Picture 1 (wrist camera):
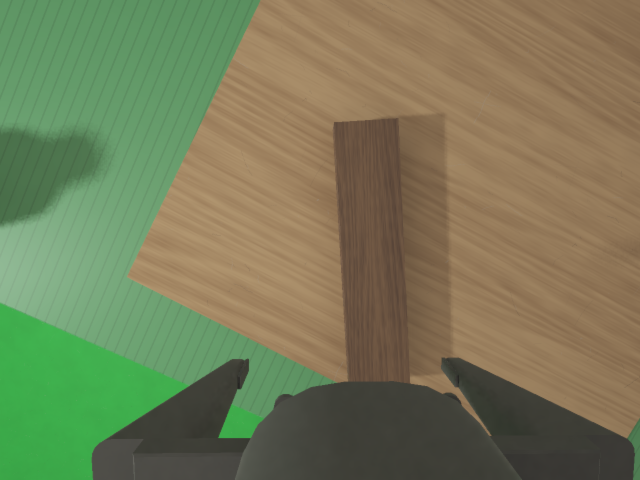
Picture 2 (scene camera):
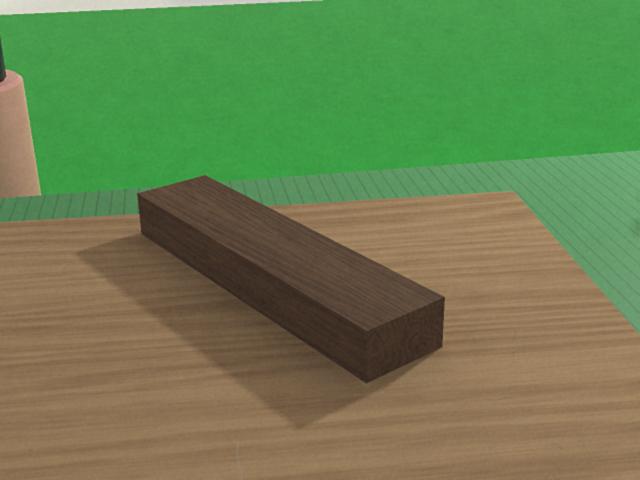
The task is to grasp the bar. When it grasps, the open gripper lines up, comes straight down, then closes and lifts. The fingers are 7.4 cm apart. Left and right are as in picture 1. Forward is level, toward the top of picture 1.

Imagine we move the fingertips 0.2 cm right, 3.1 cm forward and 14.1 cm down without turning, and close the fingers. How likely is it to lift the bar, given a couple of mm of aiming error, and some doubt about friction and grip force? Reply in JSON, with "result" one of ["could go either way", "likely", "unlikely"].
{"result": "unlikely"}

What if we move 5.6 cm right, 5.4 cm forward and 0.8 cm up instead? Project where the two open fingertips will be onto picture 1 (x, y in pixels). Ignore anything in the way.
(401, 226) and (610, 225)
